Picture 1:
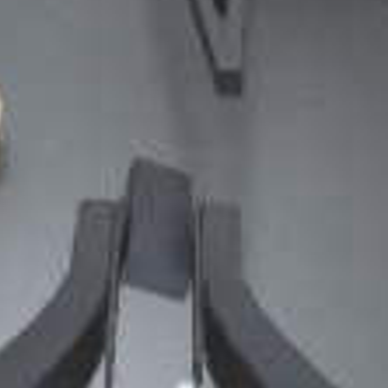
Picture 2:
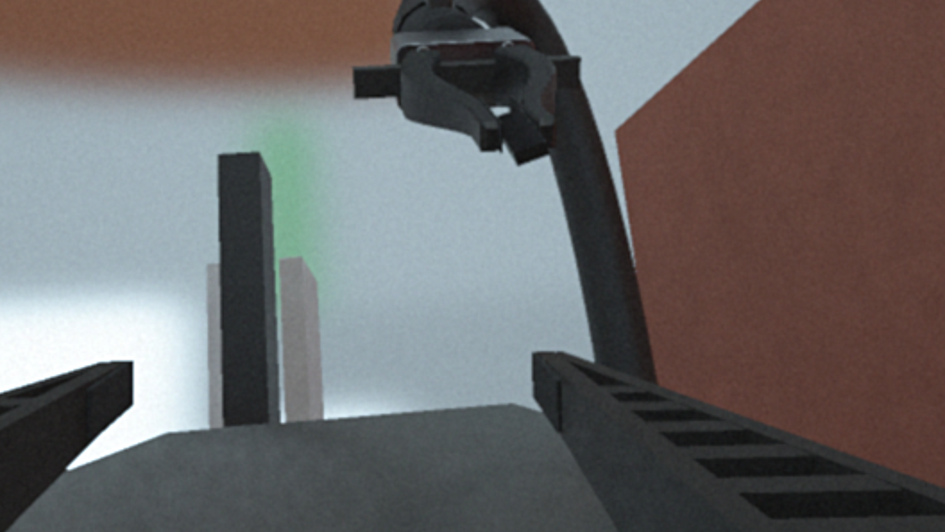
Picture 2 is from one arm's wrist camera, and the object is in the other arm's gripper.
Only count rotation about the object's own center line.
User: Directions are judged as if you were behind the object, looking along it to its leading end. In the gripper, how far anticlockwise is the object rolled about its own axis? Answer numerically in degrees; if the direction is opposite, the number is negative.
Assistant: -18
